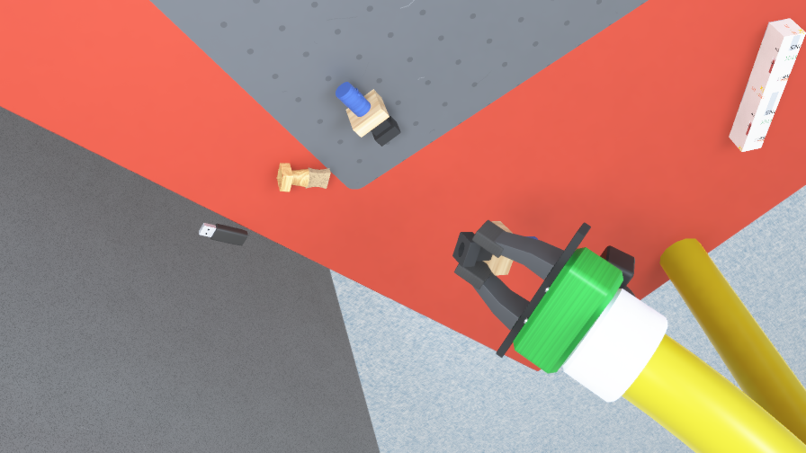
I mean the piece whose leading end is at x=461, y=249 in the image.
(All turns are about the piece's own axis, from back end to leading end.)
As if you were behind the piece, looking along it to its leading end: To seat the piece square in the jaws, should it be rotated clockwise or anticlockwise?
Anticlockwise
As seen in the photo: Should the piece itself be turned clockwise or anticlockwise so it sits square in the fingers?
Clockwise
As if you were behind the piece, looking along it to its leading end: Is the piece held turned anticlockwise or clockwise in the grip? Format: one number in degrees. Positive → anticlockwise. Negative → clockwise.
-13
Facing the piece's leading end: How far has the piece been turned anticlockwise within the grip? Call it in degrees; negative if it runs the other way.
+13
